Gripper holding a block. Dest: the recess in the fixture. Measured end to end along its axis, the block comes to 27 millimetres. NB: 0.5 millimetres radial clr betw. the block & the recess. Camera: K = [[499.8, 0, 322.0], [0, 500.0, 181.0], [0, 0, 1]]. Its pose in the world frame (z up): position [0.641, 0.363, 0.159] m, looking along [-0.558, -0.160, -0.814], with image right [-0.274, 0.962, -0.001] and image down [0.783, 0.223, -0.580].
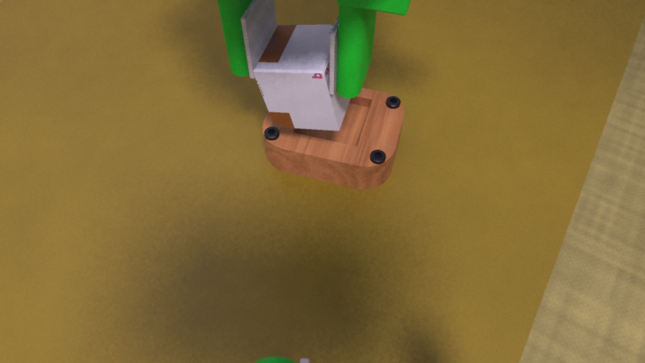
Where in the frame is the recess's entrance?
(333,115)
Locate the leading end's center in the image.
(316,106)
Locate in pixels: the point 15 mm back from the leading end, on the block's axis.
(306,74)
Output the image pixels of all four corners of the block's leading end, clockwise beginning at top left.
(297,84), (354,85), (338,130), (277,127)
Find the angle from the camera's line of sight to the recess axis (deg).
43.0
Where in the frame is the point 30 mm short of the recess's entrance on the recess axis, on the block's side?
(335,55)
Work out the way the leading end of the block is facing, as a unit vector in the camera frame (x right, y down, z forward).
[0.21, 0.62, 0.76]
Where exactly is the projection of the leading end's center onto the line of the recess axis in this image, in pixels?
(334,93)
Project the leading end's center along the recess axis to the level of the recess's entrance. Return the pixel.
(316,128)
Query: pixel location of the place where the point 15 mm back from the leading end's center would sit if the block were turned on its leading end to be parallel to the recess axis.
(316,75)
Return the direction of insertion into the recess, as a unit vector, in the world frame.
[0.00, 0.00, -1.00]
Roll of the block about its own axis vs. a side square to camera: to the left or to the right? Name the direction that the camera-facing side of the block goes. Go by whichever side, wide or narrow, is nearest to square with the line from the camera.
left
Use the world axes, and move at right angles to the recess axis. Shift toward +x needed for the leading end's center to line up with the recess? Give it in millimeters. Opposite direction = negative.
-8.1
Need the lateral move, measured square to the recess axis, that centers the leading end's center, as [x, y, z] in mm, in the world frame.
[-8.1, 4.5, 0.0]
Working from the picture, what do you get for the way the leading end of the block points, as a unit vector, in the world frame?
[0.00, 0.22, -0.98]
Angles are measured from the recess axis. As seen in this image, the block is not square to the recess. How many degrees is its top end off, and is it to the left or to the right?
12.0 degrees, to the left
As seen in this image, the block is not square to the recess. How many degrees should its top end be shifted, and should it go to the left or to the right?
12.0 degrees, to the right
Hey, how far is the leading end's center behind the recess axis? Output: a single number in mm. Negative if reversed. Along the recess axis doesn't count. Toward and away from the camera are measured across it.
-6.6
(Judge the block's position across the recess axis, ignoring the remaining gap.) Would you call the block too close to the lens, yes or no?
Yes
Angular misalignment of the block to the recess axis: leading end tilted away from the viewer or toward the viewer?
toward
